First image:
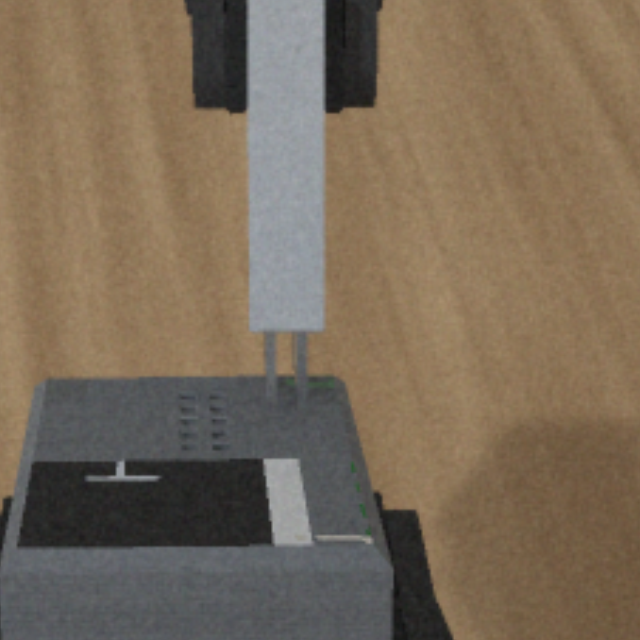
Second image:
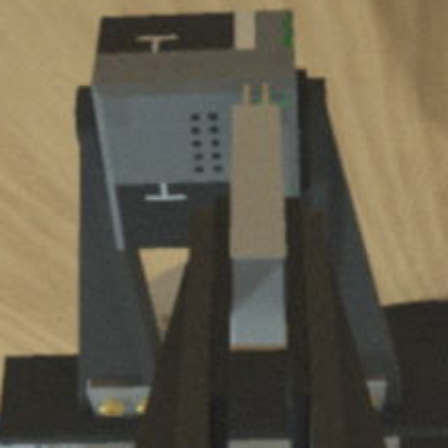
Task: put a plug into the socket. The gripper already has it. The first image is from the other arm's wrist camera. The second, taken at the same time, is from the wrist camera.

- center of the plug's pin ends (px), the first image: (285, 384)
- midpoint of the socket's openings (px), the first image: (204, 420)
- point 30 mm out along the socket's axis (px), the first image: (200, 68)
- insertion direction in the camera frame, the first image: [0.02, 0.95, 0.30]
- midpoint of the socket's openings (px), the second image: (206, 143)
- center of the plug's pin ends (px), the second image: (255, 116)
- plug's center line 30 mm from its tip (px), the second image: (257, 275)
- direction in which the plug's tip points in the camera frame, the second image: [0.02, -0.50, 0.87]
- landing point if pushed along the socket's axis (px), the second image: (255, 112)
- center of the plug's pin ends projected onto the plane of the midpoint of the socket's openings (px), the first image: (284, 392)
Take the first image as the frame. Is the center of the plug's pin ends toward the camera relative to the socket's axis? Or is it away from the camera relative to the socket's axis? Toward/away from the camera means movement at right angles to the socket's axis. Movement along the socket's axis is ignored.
away
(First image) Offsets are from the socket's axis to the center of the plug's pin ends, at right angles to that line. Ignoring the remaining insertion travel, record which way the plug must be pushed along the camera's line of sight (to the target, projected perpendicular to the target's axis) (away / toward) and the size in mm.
Toward, 5.9 mm
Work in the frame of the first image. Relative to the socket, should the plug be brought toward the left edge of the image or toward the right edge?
It should be brought toward the left edge.
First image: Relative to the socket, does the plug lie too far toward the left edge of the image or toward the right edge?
It lies too far toward the right edge.
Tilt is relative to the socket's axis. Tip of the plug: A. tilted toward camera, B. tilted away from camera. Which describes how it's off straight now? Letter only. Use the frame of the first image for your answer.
A
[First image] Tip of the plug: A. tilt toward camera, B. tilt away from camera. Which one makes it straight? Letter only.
B
